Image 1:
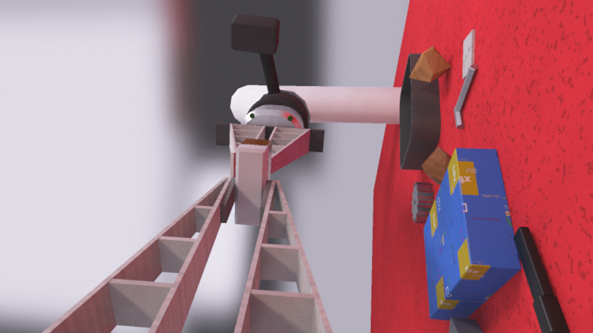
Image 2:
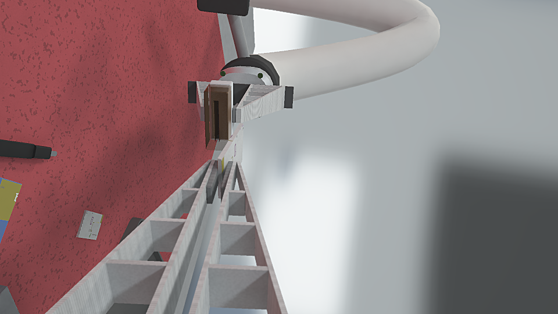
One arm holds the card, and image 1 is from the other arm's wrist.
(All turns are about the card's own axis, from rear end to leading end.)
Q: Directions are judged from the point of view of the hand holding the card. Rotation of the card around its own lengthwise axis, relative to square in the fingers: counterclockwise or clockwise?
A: Clockwise
